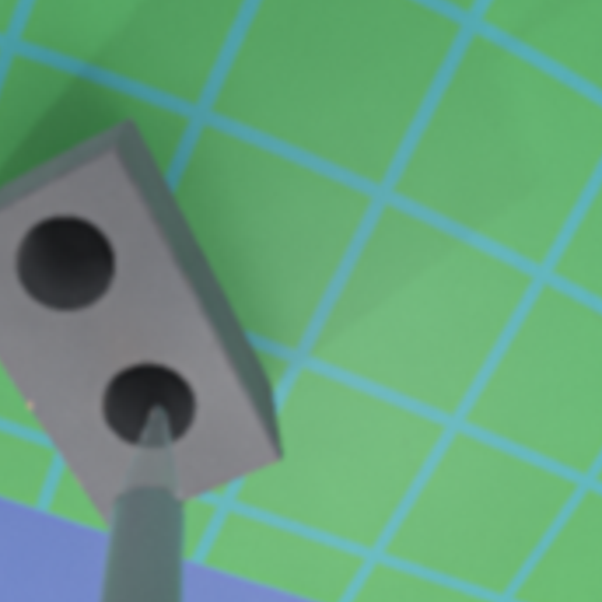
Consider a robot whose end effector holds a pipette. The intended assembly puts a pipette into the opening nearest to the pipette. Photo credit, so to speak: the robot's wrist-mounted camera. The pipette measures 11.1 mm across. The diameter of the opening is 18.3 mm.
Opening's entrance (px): (149, 406)
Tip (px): (158, 412)
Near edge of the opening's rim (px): (154, 362)
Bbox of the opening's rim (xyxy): [101, 362, 196, 448]
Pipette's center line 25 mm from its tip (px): (151, 482)
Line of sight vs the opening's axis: 26.3 deg
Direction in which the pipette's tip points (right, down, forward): [-0.05, -0.54, 0.84]
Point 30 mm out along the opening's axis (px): (138, 488)
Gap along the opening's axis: 6.6 mm
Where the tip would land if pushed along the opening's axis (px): (160, 396)
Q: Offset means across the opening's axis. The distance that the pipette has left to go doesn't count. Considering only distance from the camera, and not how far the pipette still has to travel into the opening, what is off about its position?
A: It is too close to the camera
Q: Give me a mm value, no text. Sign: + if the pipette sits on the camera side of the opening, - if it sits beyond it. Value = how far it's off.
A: 2.3
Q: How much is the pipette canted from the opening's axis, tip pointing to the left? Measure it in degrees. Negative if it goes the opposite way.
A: 0.0
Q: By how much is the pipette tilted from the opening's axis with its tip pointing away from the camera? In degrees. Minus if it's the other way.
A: 0.0
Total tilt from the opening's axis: 0.0 deg
